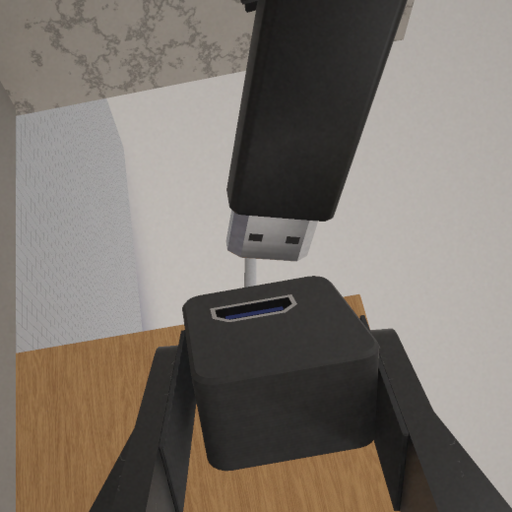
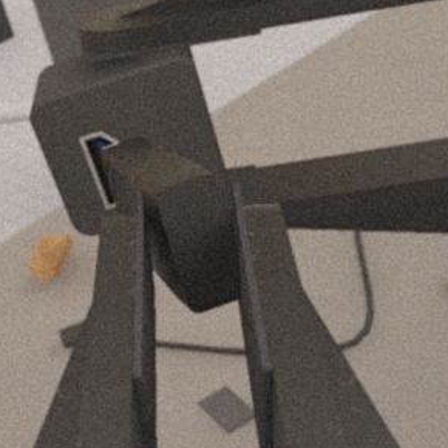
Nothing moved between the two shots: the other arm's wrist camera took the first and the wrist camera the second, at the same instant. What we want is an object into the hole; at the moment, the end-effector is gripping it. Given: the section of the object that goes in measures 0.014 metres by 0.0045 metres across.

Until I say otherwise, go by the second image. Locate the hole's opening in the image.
(109,169)
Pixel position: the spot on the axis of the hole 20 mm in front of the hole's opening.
(109,221)
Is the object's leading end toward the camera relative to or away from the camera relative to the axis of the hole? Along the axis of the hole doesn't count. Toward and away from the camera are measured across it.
Toward
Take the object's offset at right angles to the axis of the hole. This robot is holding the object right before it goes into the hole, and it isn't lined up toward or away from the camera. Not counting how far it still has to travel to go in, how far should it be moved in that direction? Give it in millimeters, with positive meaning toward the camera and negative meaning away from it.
-3.7 mm
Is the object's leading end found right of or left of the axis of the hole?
Right
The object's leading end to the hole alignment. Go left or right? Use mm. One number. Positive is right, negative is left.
-2.9
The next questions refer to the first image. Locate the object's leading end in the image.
(266,252)
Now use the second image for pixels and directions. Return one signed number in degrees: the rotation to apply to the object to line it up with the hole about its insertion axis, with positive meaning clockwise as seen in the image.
-3
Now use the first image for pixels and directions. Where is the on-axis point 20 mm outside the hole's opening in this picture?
(243,205)
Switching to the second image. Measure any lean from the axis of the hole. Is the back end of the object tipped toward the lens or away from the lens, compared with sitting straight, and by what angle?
Toward the lens, 18°
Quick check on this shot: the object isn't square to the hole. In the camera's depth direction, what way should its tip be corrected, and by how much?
Toward the camera, 18°
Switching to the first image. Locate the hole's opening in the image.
(254,309)
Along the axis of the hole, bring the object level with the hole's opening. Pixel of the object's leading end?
(272,316)
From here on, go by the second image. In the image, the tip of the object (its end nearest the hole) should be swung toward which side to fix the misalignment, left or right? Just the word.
right
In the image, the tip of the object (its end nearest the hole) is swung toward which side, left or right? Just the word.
left
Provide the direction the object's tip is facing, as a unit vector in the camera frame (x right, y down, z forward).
[-0.15, -0.21, 0.97]
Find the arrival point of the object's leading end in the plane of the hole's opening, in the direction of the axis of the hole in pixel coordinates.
(123,151)
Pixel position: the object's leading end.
(125,181)
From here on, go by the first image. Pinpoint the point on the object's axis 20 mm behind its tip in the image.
(295,137)
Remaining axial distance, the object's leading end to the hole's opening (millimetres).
12.4 mm
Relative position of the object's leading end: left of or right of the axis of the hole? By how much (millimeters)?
3.3 mm right
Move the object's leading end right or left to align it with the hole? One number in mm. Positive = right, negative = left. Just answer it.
-3.3
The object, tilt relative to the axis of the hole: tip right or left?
Left
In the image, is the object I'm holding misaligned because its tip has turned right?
No
